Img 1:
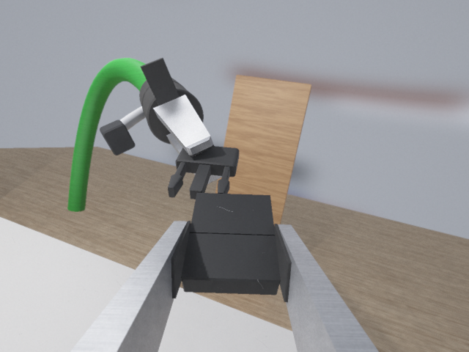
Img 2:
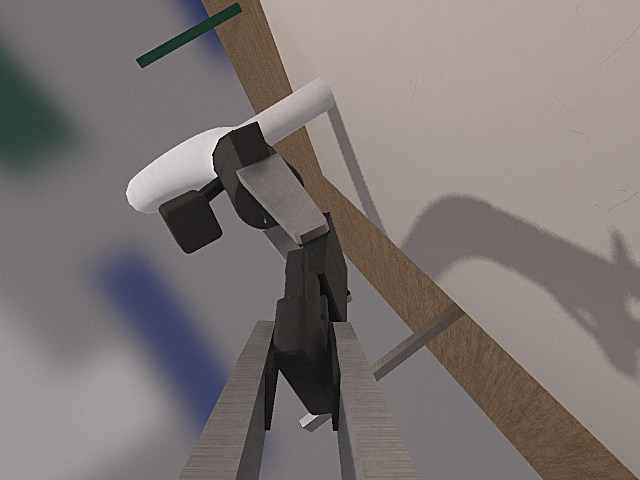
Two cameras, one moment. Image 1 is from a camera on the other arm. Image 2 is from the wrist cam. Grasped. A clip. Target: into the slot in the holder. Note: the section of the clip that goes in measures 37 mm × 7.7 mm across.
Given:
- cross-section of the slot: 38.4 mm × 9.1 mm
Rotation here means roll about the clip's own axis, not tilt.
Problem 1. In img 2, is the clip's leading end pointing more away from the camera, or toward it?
away
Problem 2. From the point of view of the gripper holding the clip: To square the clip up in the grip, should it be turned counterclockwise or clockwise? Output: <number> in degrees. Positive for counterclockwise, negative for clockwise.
-19
